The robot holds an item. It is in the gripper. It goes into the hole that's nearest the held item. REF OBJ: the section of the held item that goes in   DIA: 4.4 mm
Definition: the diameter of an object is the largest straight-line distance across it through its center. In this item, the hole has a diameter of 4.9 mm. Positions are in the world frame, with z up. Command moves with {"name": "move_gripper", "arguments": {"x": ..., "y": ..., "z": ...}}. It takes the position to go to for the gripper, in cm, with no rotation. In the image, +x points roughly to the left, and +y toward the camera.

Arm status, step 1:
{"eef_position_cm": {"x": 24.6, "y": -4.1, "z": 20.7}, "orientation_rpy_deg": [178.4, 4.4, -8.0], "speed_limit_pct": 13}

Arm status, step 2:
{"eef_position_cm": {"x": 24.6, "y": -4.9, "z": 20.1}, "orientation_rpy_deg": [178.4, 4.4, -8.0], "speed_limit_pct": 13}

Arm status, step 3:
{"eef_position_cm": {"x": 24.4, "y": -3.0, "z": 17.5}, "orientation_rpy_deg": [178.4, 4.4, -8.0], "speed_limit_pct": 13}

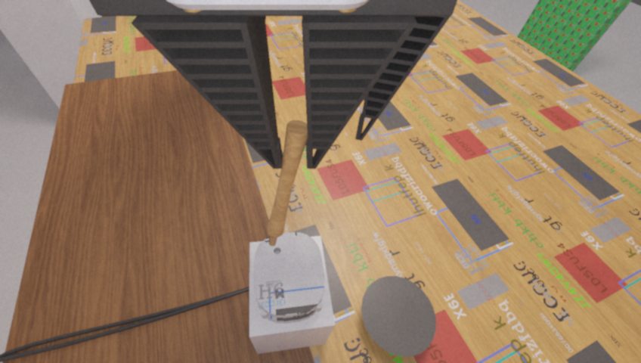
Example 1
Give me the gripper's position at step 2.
{"x": 24.6, "y": -4.9, "z": 20.1}
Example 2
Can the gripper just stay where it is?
{"name": "move_gripper", "arguments": {"x": 24.4, "y": -3.0, "z": 17.5}}
